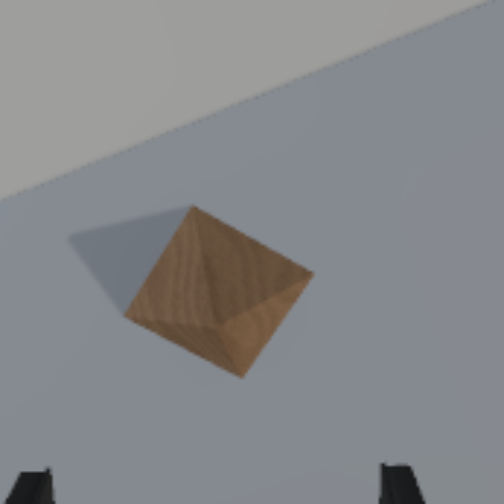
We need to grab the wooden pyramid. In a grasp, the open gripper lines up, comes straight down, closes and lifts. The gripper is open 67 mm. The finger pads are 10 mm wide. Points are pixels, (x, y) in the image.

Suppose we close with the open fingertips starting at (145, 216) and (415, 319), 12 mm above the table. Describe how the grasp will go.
The fingers miss it, and close on air.
